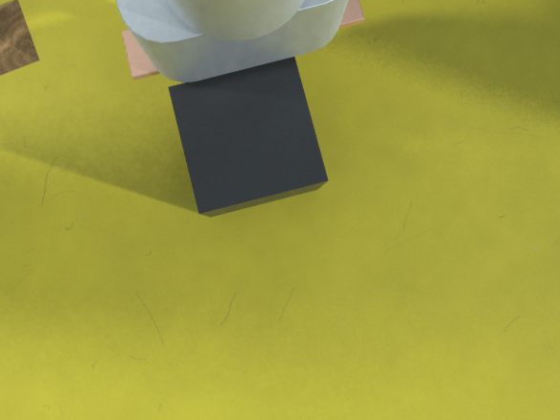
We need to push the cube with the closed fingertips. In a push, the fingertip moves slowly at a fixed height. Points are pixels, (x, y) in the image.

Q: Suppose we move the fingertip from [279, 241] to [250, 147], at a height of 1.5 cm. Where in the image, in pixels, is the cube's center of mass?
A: [249, 142]

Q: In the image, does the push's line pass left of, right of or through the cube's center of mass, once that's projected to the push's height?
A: Through it

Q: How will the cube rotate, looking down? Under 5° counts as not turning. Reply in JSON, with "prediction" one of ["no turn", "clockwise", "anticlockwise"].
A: {"prediction": "no turn"}
